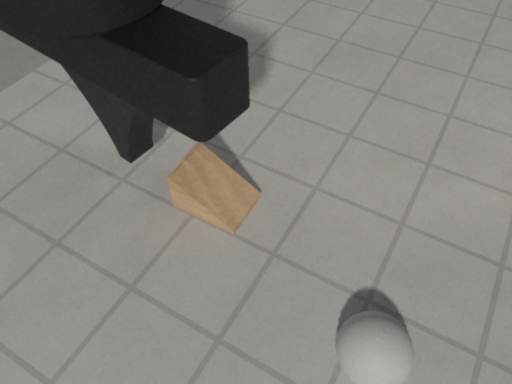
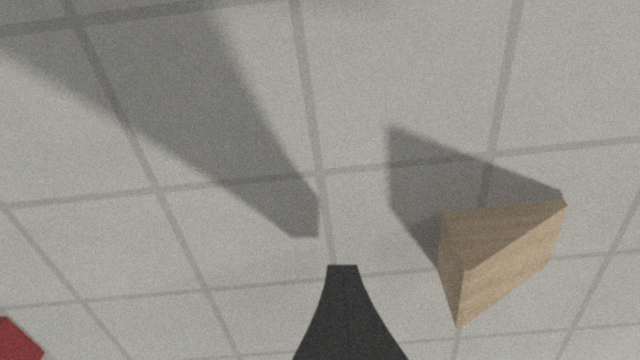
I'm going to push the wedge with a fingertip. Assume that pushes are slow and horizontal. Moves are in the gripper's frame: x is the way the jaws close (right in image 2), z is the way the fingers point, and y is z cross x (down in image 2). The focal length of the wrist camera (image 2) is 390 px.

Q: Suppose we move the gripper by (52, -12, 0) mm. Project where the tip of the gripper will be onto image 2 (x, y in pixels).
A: (501, 255)

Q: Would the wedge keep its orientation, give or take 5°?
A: No

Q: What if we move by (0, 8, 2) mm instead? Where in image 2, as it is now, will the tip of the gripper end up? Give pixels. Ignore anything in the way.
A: (339, 289)

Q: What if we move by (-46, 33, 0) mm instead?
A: (218, 333)

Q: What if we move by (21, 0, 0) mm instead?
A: (401, 279)

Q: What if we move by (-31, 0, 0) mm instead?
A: (249, 280)
